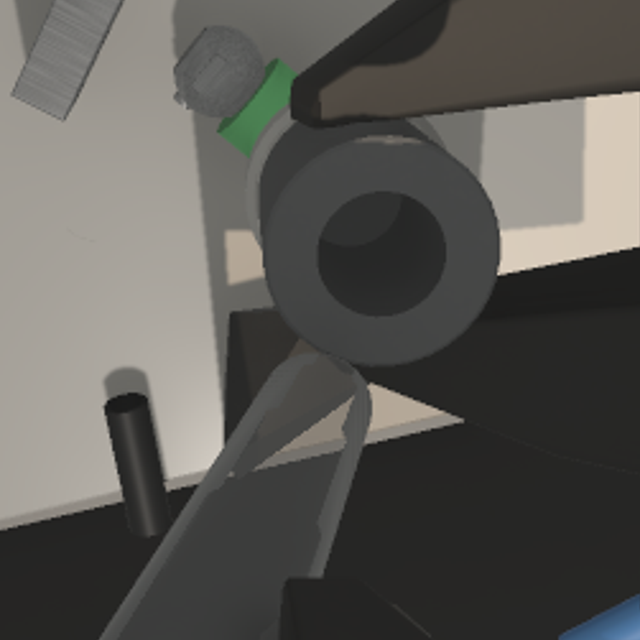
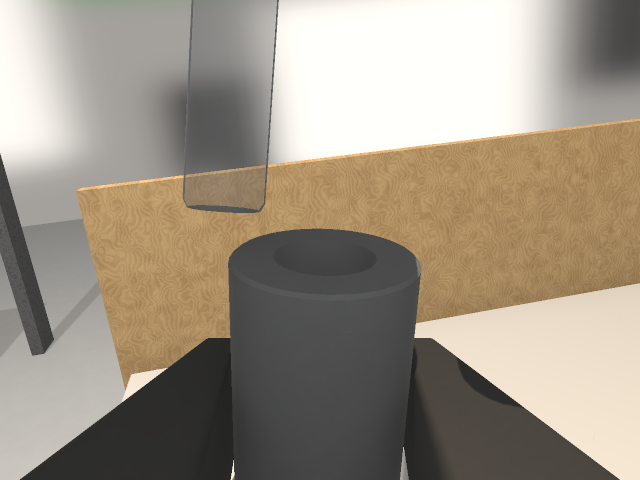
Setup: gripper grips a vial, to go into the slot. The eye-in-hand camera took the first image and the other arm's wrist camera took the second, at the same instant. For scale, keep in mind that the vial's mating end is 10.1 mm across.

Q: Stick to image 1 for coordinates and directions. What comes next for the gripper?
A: Tilt the vial's tail end 10° right and 5° farther from the camera, pivoting on its tip. Shift the vial 9.5 mm right and 10.7 mm closer to the camera. Then slide it straight in.
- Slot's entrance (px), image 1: [381, 254]
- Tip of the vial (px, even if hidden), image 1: [317, 402]
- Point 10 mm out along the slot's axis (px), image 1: [394, 279]
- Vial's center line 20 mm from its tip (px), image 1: [283, 476]
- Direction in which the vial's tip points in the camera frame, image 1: [0.26, -0.23, 0.94]
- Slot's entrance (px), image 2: [324, 255]
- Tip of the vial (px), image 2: [224, 208]
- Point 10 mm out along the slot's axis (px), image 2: [328, 167]
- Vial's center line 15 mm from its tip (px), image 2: [231, 84]
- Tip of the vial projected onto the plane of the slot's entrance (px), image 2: [224, 234]
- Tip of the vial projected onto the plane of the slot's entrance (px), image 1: [315, 391]
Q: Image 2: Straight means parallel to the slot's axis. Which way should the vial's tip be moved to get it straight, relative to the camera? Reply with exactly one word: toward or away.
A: away
